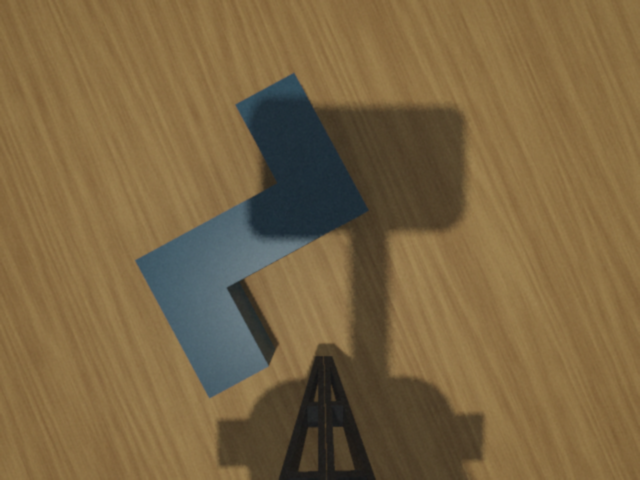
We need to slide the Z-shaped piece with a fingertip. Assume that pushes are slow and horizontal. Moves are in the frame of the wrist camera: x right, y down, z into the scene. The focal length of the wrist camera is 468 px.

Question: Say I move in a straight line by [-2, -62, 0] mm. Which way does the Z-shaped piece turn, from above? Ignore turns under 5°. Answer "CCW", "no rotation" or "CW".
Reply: CCW

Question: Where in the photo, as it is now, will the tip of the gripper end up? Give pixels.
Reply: [319, 197]

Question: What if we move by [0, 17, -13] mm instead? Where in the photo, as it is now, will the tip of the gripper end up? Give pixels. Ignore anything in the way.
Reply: [323, 422]

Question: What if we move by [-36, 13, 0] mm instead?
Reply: [227, 397]

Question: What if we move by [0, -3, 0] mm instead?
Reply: [322, 354]
